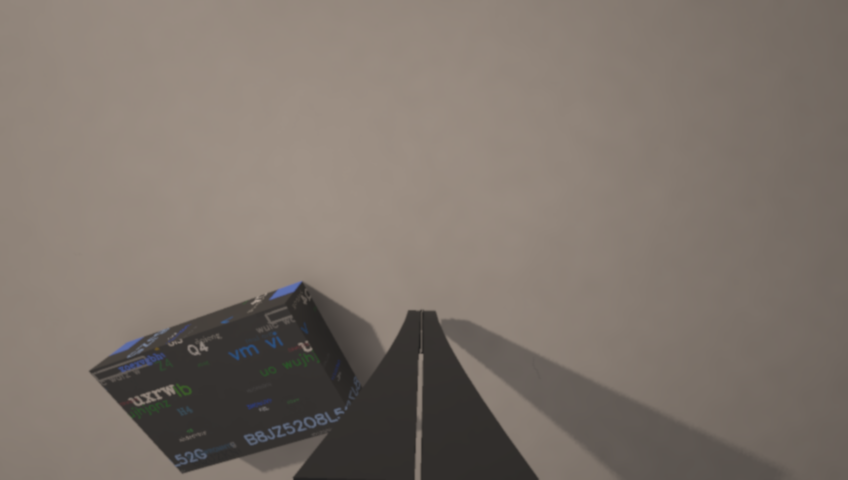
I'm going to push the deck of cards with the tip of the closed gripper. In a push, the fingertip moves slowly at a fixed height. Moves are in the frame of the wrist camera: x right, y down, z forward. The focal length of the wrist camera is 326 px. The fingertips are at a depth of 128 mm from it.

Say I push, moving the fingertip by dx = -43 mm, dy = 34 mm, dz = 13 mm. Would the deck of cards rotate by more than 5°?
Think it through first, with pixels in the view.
The push goes from [421, 315] to [322, 386].
In the view, it goes mostly left.
The center of mass is at [238, 382].
The push's line passes below the center of mass.
Pushing left, below the center of mass, turns it clockwise.
Answer: Yes.
